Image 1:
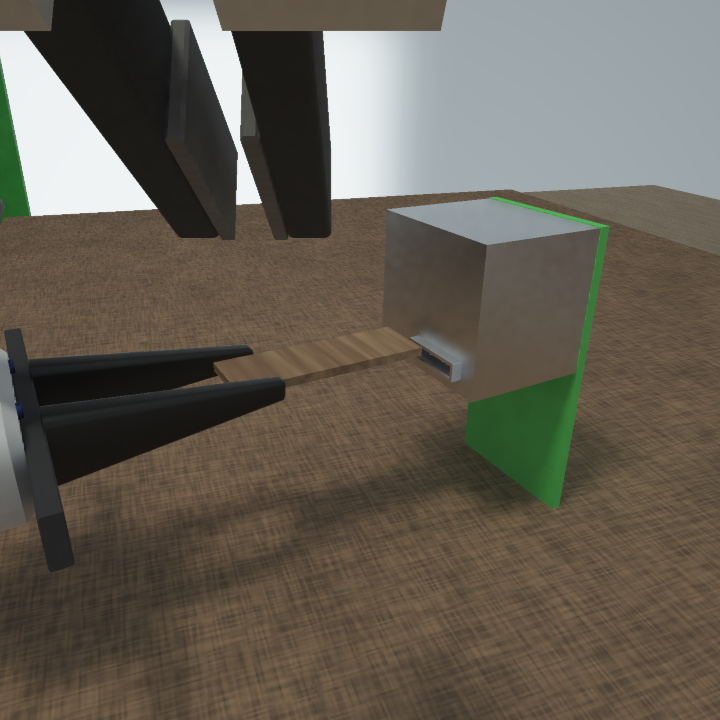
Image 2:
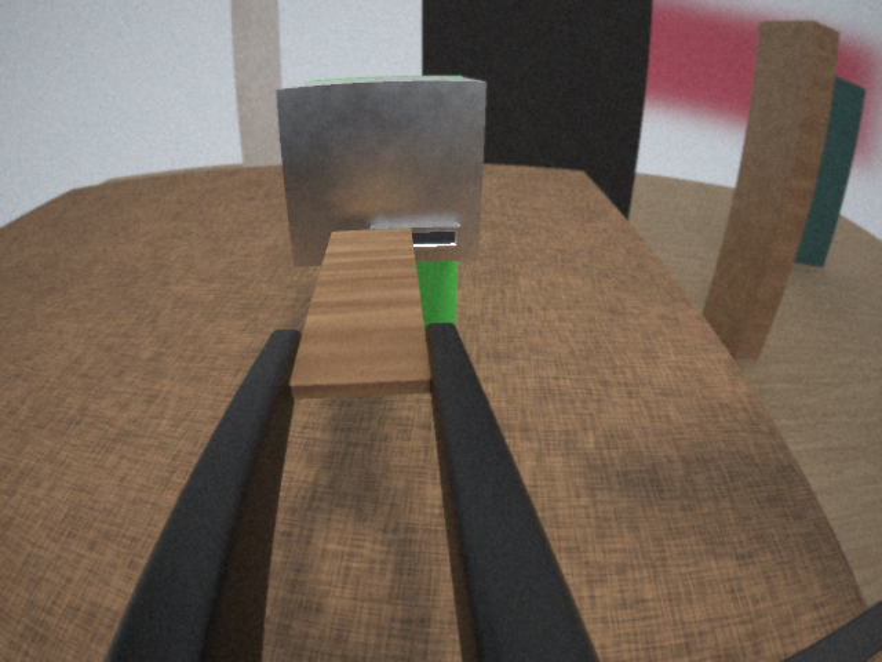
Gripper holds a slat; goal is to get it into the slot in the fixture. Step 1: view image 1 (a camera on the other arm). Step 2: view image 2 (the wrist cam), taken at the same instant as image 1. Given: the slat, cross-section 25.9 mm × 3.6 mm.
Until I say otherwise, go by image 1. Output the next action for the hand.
Move the slat 9.9 mm toward the bottom of the picture and 11.2 mm to the near side. Then guide it straight in.
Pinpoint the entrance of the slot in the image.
(429, 359)
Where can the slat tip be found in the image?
(404, 340)
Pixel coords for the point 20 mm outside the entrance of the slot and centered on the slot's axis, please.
(387, 369)
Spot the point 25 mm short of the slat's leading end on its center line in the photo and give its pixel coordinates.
(352, 351)
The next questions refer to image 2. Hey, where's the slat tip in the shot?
(371, 234)
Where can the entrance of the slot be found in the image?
(415, 239)
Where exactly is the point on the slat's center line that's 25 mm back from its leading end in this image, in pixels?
(368, 265)
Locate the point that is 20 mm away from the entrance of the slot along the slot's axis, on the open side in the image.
(419, 263)
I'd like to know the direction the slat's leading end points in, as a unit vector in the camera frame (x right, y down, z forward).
[-0.10, -0.54, 0.84]
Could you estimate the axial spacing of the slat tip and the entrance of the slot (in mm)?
2.6 mm
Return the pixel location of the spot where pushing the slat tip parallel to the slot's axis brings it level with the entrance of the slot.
(371, 231)
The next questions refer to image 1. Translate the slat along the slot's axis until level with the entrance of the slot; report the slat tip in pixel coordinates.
(409, 339)
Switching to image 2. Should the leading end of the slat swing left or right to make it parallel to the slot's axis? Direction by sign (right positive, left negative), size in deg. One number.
0.3
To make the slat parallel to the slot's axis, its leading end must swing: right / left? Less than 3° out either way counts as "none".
none
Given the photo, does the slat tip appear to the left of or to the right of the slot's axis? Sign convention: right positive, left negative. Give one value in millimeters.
-14.6
